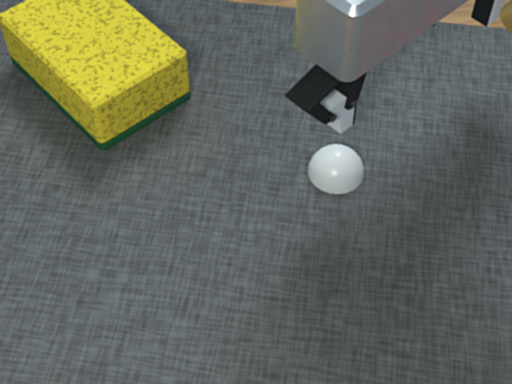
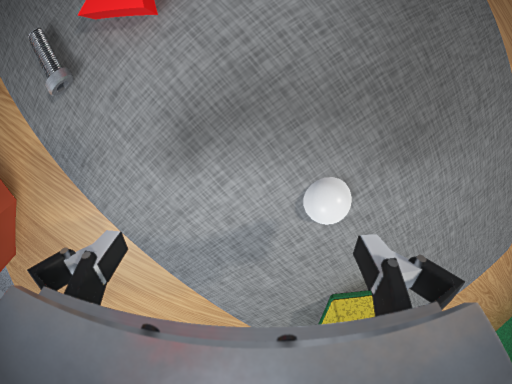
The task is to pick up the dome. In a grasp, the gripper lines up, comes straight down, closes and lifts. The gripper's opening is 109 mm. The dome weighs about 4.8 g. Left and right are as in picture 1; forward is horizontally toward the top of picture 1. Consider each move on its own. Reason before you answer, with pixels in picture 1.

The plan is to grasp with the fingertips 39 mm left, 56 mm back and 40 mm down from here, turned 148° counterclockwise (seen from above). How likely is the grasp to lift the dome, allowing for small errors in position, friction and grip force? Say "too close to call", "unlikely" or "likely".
Open fingertips: (244, 209) and (441, 181)
Their height above the table: 8 mm
Way in: clear.
Between the pads: nothing. They close 3 mm to the side of it.
Answer: unlikely

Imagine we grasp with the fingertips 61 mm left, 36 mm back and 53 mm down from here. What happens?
Open fingertips: (228, 234) and (366, 131)
Their height above the table: -5 mm
Way in: a finger hits the table at (234, 236).
Answer: A finger hits the table on the way in.
